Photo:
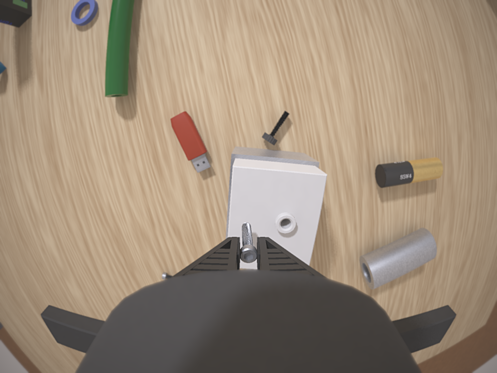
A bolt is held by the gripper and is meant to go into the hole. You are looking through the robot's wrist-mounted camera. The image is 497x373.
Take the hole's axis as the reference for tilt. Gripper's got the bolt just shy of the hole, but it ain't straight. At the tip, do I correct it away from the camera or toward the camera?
Away
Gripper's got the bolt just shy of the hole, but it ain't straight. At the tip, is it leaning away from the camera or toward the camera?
Toward
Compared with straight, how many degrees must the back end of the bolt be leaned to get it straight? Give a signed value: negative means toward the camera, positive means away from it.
-2.5°
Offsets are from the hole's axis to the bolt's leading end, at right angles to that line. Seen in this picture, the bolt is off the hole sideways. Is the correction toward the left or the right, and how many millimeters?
Toward the right, 21.3 mm
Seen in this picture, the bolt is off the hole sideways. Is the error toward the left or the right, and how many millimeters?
Toward the left, 21.3 mm
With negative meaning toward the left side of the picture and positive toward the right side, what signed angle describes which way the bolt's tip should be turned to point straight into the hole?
+2.0°
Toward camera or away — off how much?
4.5 mm toward the camera.
